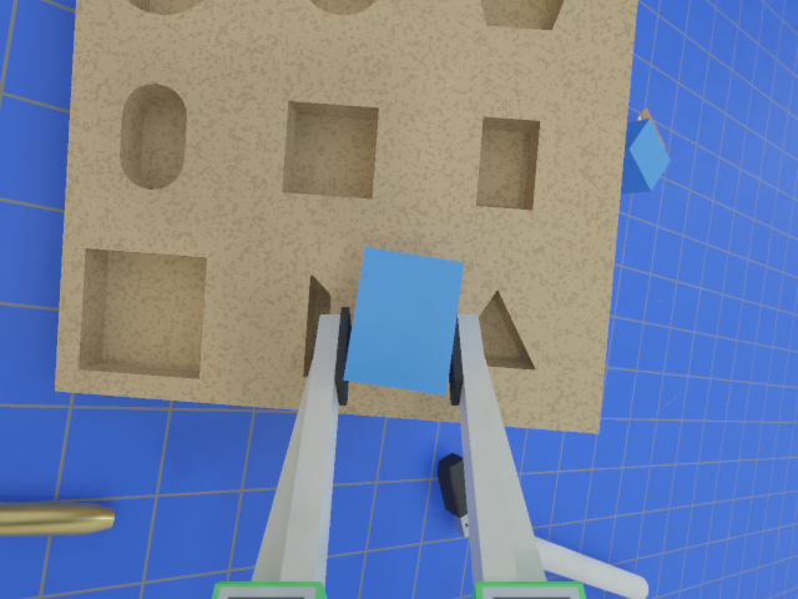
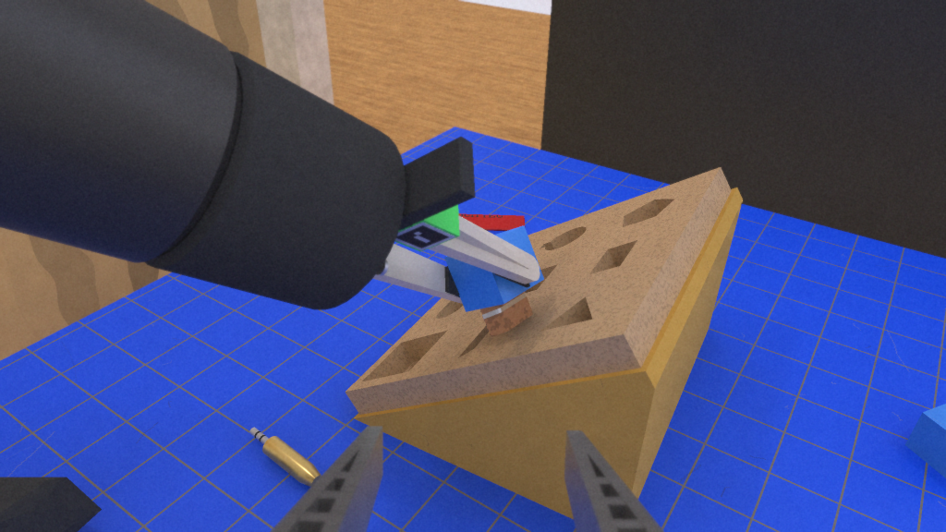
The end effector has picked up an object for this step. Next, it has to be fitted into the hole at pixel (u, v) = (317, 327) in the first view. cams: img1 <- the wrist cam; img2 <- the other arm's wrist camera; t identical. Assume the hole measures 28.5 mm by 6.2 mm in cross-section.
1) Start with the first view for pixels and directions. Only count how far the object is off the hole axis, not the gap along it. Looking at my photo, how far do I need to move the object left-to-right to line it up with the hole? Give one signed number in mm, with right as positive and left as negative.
-22.3 mm
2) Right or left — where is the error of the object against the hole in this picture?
Right
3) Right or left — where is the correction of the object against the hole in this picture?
Left
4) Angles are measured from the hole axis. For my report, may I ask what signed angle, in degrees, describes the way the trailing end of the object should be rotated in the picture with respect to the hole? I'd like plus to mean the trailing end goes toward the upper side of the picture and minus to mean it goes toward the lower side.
-11°
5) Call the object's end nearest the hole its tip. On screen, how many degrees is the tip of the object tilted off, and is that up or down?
11°, down
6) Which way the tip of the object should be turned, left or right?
It should be turned to the right.
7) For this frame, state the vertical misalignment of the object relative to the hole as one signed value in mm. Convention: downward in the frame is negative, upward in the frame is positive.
-1.9 mm
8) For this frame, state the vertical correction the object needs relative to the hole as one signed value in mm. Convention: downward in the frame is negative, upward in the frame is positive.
+1.9 mm
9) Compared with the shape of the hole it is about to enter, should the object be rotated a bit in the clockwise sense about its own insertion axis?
No
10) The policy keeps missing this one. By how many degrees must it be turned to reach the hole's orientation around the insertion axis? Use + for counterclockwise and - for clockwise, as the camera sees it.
4°
